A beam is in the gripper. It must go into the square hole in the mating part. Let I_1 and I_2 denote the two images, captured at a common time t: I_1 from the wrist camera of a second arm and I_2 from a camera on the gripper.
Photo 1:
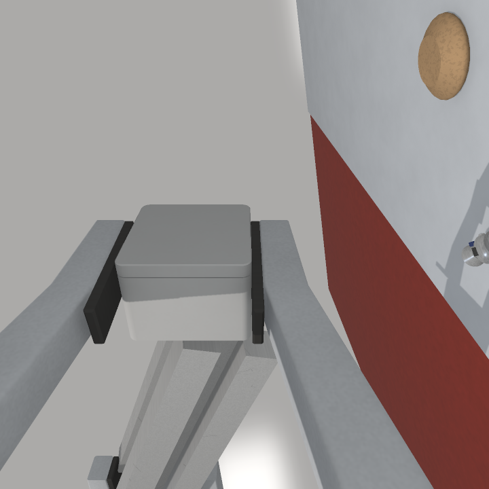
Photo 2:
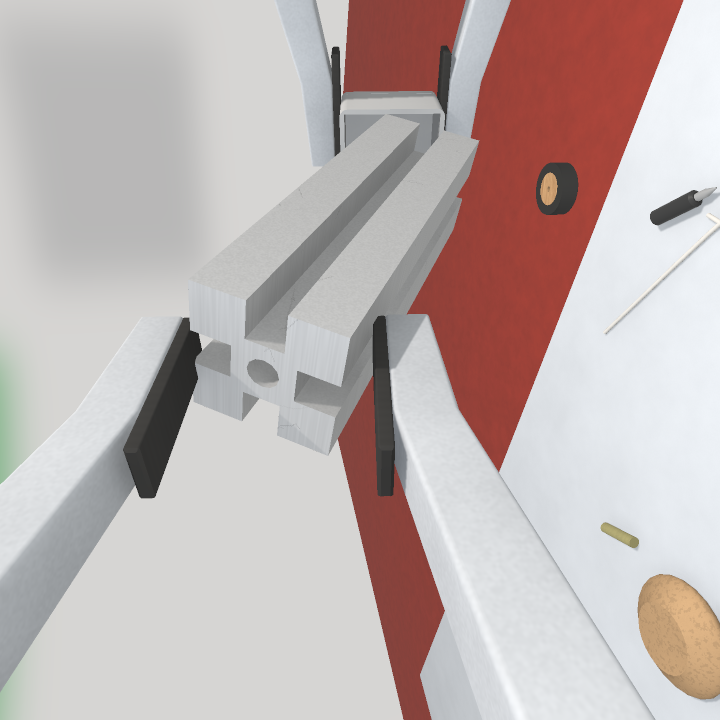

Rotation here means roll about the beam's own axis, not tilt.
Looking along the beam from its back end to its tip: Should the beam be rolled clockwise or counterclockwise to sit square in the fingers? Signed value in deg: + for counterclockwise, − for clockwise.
+10
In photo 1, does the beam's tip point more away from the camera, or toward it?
toward
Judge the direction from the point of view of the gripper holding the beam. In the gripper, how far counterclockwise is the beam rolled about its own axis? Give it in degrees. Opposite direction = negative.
-10
